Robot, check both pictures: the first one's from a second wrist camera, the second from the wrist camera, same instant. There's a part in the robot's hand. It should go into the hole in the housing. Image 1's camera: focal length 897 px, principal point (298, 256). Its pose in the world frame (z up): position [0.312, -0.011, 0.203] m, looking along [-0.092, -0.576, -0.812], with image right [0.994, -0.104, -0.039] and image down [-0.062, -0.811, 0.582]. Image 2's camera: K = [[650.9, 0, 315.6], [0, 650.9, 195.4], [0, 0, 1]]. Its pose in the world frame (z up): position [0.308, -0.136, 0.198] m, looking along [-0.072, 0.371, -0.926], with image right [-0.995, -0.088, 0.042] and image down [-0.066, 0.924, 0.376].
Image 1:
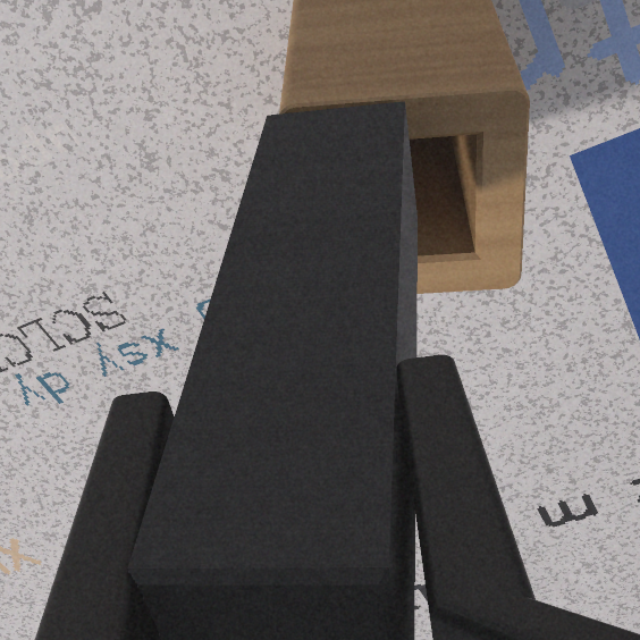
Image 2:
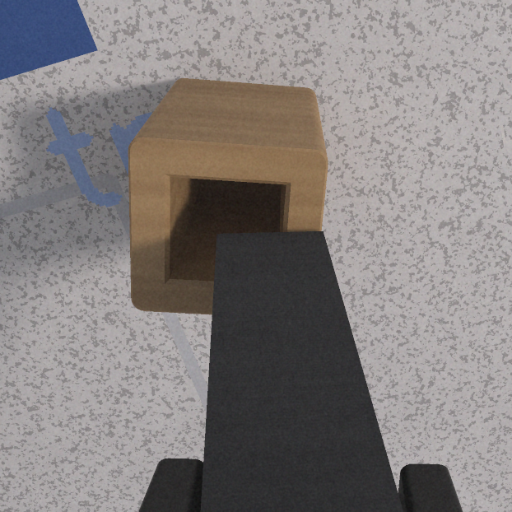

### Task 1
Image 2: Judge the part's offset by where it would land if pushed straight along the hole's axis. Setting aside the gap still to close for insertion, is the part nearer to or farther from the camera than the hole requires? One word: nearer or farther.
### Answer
farther

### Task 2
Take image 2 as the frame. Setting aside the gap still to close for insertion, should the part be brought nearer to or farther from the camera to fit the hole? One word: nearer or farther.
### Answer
nearer

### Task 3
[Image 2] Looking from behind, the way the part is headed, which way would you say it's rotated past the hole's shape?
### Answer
Counterclockwise.

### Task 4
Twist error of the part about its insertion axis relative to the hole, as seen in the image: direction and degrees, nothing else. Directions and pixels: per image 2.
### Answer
counterclockwise 3.5°

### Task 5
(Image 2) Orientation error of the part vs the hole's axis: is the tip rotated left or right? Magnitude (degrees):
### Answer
left, 4.2°

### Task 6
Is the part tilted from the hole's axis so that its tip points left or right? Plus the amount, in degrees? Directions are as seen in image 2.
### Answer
left, 4.2°

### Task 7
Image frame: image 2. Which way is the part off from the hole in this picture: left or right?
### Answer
right

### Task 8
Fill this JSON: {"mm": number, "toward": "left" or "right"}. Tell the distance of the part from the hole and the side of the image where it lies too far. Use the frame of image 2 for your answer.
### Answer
{"mm": 9.1, "toward": "right"}
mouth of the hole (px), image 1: (406, 203)
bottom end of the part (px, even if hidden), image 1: (344, 166)
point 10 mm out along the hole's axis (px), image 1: (410, 241)
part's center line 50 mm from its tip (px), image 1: (310, 415)
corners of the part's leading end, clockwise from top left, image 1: (274, 117), (399, 104), (411, 212), (295, 221)
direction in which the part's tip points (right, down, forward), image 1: [0.11, -0.58, 0.81]
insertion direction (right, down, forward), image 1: [0.04, -0.58, 0.81]
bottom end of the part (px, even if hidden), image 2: (270, 276)
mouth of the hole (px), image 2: (225, 234)
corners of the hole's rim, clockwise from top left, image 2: (169, 178), (286, 186), (278, 287), (168, 281)
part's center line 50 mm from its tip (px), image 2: (291, 487)
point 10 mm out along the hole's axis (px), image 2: (220, 260)
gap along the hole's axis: 0.9 mm
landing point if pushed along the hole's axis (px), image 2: (270, 274)
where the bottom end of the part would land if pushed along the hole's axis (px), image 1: (344, 163)

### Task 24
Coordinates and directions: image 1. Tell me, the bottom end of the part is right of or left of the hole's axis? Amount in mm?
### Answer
left, 8.7 mm
